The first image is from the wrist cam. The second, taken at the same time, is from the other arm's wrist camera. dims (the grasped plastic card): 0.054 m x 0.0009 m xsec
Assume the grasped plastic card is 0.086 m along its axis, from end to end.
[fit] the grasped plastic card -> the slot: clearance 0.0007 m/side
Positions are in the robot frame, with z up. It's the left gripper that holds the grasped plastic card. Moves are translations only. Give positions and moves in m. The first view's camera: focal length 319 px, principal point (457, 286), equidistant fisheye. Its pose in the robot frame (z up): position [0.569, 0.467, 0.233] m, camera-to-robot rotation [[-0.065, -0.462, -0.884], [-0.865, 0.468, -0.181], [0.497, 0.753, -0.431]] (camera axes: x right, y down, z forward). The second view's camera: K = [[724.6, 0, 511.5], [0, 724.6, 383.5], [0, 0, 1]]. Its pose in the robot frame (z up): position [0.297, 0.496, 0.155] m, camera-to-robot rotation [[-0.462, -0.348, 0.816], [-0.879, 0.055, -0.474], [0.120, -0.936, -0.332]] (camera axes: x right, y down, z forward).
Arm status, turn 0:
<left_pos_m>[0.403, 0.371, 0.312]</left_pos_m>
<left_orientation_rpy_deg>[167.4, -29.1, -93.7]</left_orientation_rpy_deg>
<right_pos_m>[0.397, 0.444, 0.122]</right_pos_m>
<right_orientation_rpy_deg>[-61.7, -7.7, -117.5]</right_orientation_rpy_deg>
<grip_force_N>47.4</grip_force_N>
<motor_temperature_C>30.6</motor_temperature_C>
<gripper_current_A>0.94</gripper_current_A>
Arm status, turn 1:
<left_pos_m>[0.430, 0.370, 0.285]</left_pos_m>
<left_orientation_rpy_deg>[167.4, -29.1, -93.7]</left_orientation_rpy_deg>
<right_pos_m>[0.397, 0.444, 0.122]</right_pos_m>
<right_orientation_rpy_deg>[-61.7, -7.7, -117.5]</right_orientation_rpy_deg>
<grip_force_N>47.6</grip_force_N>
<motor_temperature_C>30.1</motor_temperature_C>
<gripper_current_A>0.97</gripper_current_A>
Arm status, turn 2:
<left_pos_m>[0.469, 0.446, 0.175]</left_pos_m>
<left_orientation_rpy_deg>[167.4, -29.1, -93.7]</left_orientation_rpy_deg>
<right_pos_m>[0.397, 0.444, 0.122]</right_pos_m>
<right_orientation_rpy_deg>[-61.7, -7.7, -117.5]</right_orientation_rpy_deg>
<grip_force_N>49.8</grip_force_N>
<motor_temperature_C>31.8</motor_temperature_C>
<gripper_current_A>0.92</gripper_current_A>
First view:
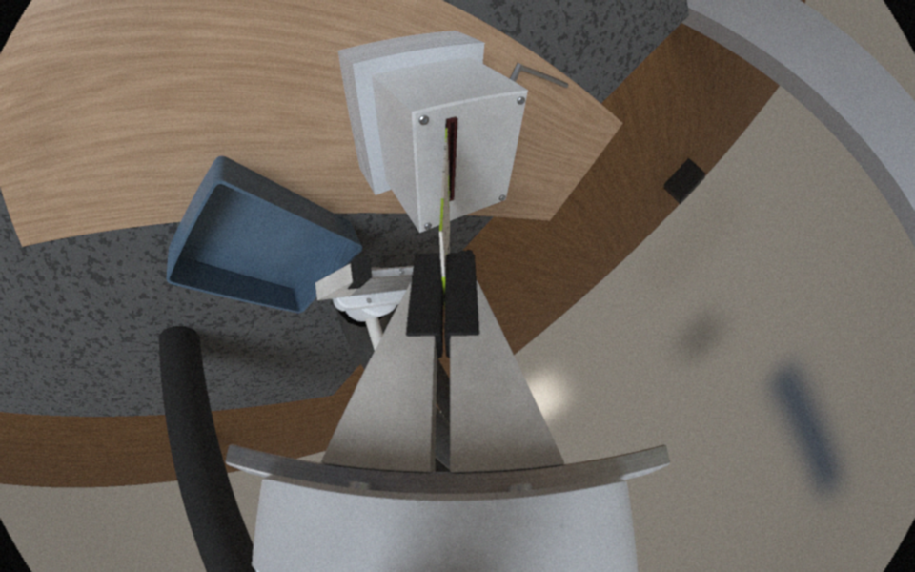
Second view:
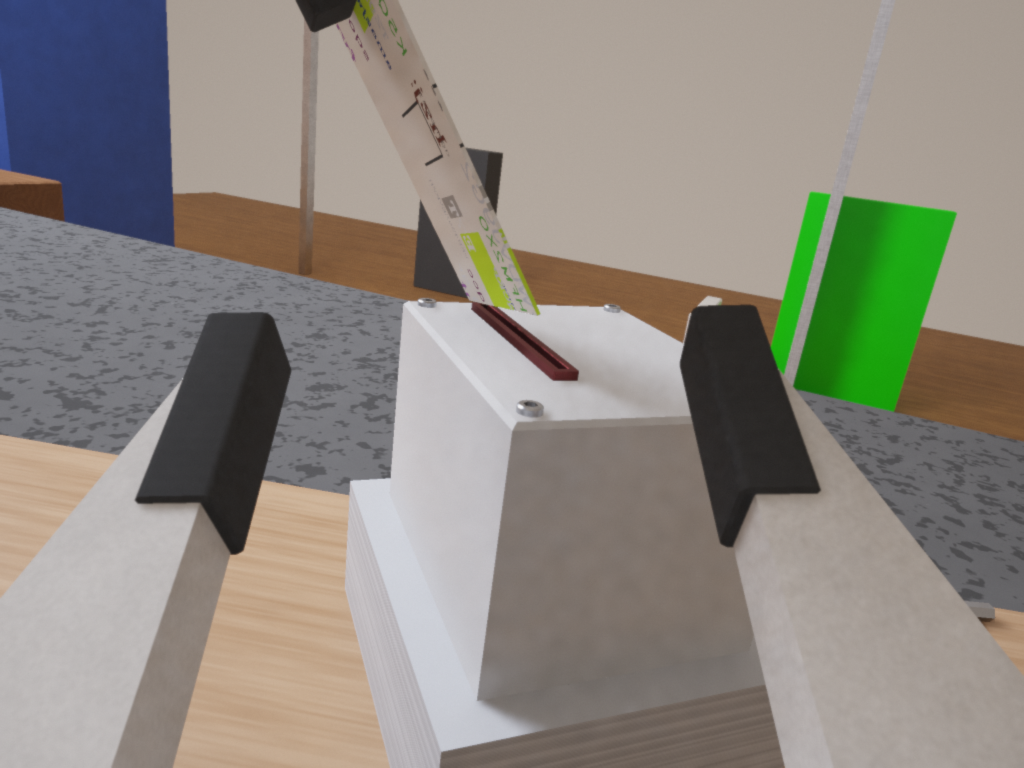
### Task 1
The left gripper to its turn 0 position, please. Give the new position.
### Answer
[0.403, 0.371, 0.312]
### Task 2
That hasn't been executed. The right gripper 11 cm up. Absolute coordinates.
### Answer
[0.397, 0.444, 0.232]
